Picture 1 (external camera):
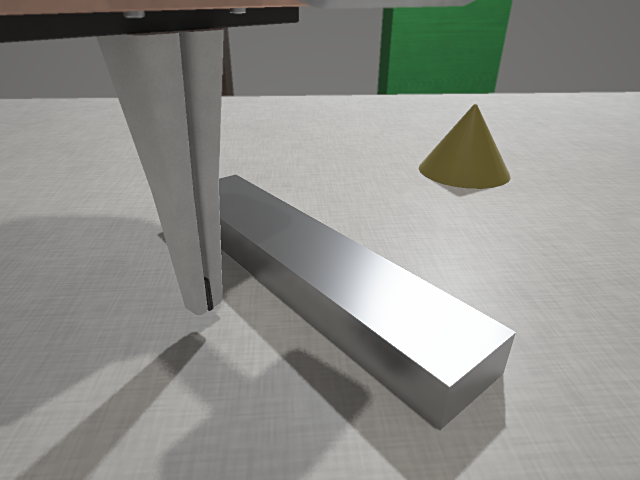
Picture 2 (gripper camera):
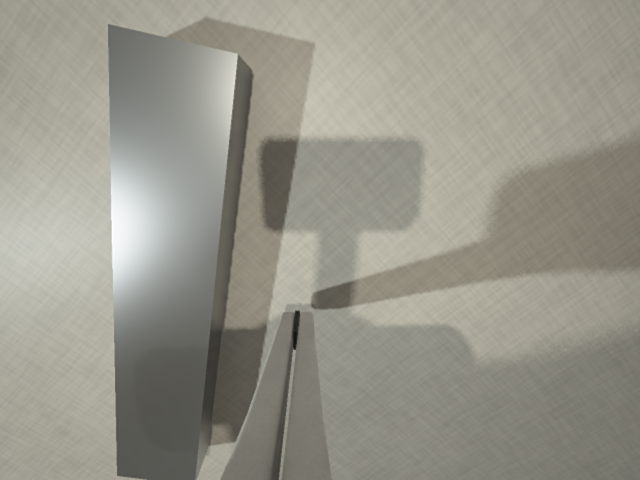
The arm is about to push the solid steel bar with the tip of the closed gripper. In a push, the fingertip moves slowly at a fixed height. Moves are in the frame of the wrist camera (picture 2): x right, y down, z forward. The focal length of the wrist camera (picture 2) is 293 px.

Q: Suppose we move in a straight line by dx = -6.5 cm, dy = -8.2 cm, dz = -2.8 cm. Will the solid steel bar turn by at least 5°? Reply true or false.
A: true

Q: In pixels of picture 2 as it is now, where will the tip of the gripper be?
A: [105, 105]

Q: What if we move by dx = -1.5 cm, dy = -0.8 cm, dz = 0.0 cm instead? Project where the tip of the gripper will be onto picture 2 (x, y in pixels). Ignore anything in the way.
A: [263, 301]

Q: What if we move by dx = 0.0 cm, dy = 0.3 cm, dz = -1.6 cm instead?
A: [294, 338]

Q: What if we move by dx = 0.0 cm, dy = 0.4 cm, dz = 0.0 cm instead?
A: [297, 327]

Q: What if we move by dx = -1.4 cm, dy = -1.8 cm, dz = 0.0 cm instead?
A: [267, 278]
